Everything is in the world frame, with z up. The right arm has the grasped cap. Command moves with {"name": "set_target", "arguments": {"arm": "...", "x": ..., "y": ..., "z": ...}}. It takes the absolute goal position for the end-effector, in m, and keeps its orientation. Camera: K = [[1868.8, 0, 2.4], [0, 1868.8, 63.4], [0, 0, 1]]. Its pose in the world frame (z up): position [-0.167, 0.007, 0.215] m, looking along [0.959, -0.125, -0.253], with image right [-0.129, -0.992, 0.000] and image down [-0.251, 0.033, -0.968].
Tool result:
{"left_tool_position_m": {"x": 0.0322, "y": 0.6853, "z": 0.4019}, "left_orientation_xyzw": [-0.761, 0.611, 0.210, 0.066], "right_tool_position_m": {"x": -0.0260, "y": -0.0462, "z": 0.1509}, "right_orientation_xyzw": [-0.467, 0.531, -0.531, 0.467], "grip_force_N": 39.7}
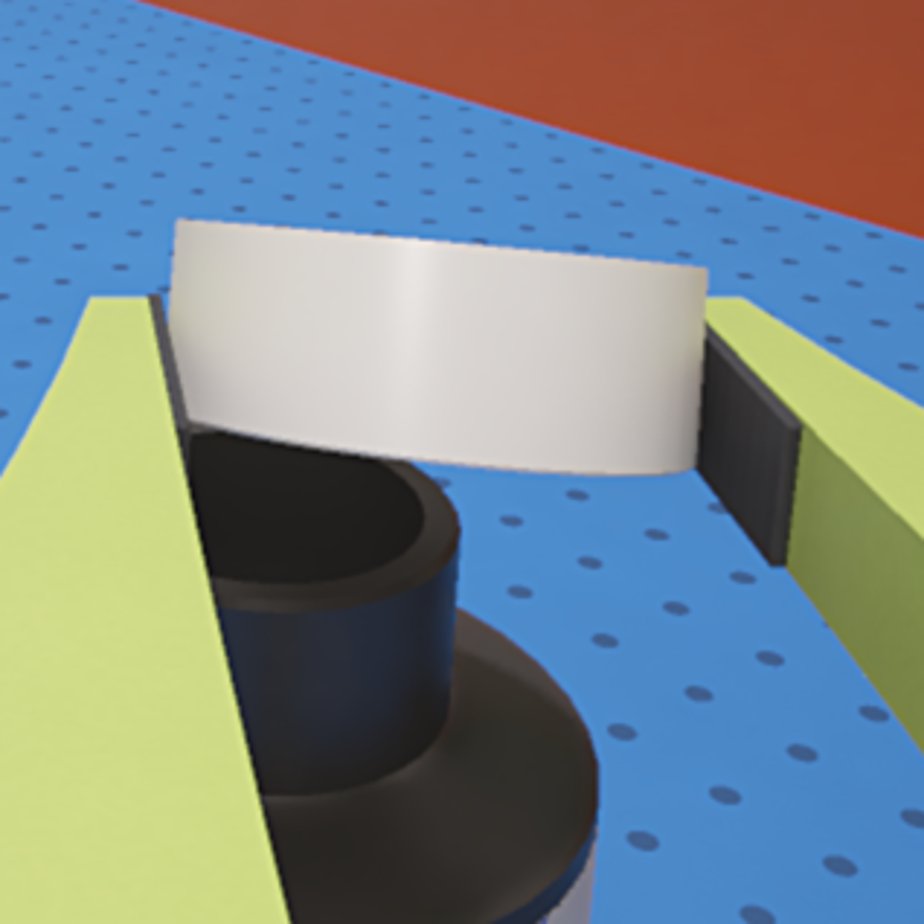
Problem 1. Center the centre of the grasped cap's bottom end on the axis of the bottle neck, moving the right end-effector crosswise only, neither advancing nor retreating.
{"name": "set_target", "arguments": {"arm": "right", "x": -0.0096, "y": -0.0378, "z": 0.1509}}

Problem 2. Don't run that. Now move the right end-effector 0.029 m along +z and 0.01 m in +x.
{"name": "set_target", "arguments": {"arm": "right", "x": -0.0160, "y": -0.0462, "z": 0.1799}}
